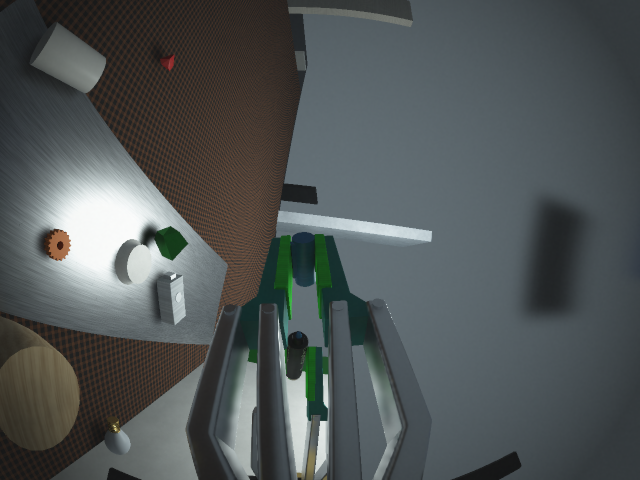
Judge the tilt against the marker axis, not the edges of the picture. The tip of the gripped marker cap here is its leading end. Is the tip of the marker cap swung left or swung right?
It's swung right.
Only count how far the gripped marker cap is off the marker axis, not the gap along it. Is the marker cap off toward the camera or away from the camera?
away from the camera
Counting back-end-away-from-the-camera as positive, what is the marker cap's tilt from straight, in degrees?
8 degrees
